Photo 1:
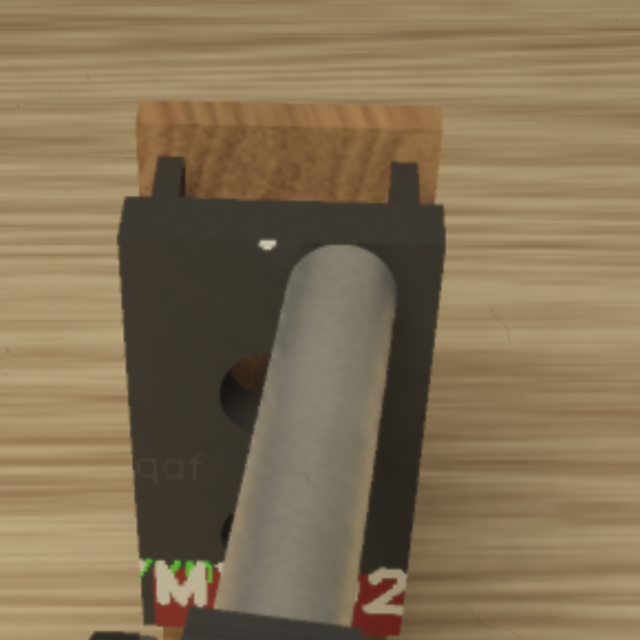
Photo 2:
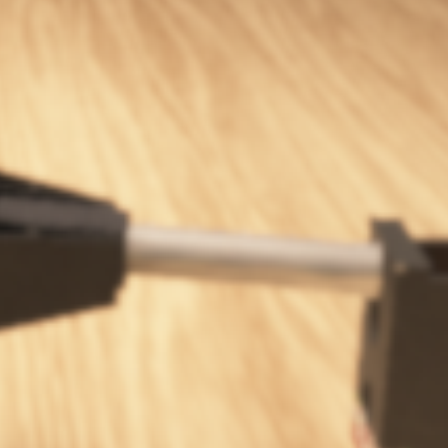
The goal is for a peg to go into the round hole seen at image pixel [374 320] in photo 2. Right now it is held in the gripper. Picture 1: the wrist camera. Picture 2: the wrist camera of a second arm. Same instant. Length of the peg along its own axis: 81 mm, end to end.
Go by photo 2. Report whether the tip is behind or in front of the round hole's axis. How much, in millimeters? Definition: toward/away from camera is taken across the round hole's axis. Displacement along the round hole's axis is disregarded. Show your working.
Photo 2: tip at (378, 271), round hole at (374, 320)
Photo 1: tip at (341, 294), round hole at (271, 396)
Let g be the gap along the axis, d the offset away from photo 2's camera, and s the offset downward in photo 2
s ≈ -10.9 mm
In photo 2 it looks -0.7 mm out along the axis: 0.98 g + 0.2 d = -0.7
In photo 1 it looks 6.5 mm across the axis (right is positive): -0.92 d + 0.39 s = 6.5
Solving: g = 1.7 mm, d = -11.7 mm
Final answer: 11.7 mm in front
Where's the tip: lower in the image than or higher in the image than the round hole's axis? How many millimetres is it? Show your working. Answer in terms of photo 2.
Tip at (378, 271), round hole at (374, 320)
Gap along the axis ≈ 1.6 mm
Pushed straight in, it lands at (385, 271)
Its miss has a component of 49.4 px toward the top of the picture
Scale that way ≈ 4.53 px/mm
Offset = 49.4 / 4.53 = 10.9 mm
Final answer: 10.9 mm higher
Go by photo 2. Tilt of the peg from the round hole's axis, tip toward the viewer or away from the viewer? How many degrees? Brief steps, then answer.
If it were straight, the peg would be seen about 79° from end-on
It's seen about 83° from end-on
Its rear end leans 83 - 79 = 4° away from the viewer, so its tip points toward the viewer
Final answer: 4 deg toward
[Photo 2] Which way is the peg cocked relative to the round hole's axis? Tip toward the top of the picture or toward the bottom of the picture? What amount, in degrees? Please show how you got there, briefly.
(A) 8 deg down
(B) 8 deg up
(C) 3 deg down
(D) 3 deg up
Tip at (378, 271)
50 mm back along its center line: (146, 251)
If it were straight, that would be at (146, 263)
The difference has a component of 12.1 px toward the top of the picture
At about 4.83 px/mm, that's 12.1 / 4.83 = 2.5 mm
Its rear end leans asin(2.5 / 50) = 3° that way, so its tip points toward the bottom of the picture
Final answer: C
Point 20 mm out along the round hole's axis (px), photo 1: (263, 518)
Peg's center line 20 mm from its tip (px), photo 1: (319, 412)
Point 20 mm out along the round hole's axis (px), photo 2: (287, 318)
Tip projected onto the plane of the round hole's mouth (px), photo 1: (341, 285)
